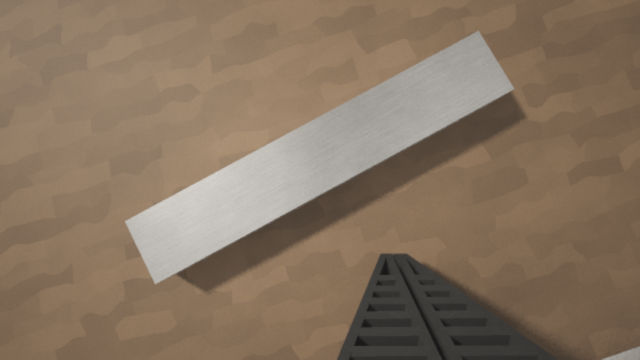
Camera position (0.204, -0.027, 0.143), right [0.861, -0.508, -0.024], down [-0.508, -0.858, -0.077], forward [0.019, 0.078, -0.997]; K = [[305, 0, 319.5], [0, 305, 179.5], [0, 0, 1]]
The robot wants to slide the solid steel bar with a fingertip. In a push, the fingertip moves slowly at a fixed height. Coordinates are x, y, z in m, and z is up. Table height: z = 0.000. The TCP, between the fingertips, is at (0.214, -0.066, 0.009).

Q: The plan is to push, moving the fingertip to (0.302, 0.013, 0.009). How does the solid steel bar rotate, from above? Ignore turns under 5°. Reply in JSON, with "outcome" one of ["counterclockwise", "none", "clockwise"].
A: {"outcome": "counterclockwise"}

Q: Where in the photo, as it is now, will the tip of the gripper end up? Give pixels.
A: (469, 17)

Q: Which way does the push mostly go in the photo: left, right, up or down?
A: up

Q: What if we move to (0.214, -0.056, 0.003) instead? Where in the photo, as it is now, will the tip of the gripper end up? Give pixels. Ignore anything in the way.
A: (379, 246)

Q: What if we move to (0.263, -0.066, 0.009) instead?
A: (490, 210)

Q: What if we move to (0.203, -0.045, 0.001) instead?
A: (343, 237)

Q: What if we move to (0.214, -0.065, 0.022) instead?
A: (398, 274)
